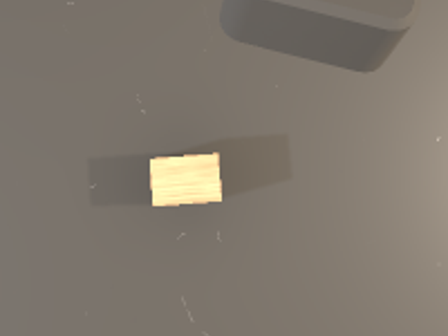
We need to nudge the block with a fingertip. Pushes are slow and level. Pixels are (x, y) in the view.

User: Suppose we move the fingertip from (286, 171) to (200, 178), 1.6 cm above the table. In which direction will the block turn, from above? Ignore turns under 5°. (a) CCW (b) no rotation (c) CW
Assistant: b
